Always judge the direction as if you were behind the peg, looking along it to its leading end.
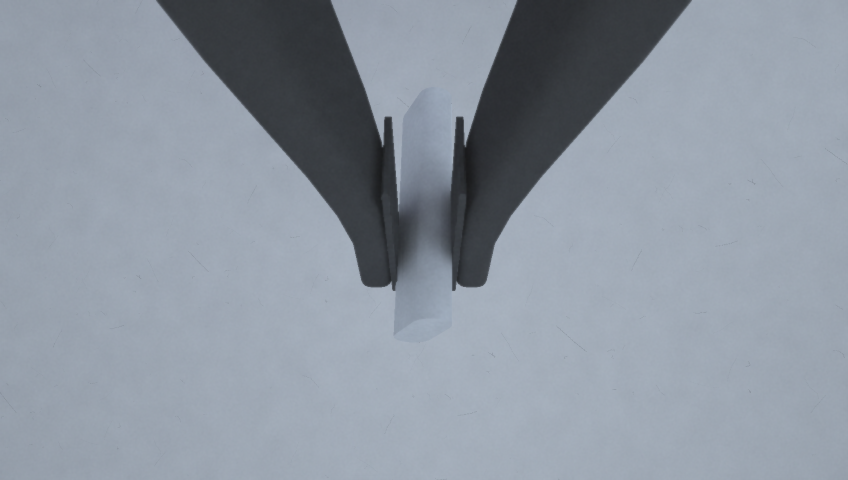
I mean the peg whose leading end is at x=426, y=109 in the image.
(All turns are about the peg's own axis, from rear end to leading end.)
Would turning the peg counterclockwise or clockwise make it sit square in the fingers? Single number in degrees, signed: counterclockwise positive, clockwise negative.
24
